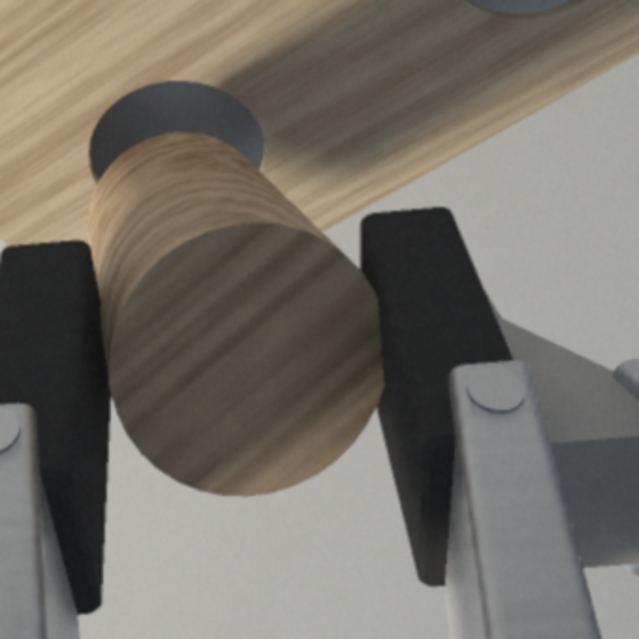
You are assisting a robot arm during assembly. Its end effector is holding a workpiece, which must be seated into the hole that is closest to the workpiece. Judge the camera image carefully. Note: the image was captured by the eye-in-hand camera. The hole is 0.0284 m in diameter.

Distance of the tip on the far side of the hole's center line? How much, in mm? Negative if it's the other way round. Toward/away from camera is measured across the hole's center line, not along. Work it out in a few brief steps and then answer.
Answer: Tip at (180, 224), hole at (177, 156)
Gap along the axis ≈ 14.1 mm
Pushed straight in, it lands at (178, 168)
Its miss has a component of 11.6 px away from the camera
Scale that way ≈ 5.08 px/mm
Offset = 11.6 / 5.08 = 2.3 mm
=> 2.3

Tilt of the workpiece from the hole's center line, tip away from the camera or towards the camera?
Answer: Away

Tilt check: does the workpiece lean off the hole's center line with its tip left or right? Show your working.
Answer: Tip at (180, 224)
50 mm back along its center line: (249, 358)
If it were straight, that would be at (192, 531)
The difference has a component of 61.5 px right
At about 9.88 px/mm, that's 61.5 / 9.88 = 6.2 mm
Its back end leans asin(6.2 / 50) = 7° that way, so its tip points left
=> Left
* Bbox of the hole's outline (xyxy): [88, 80, 265, 225]
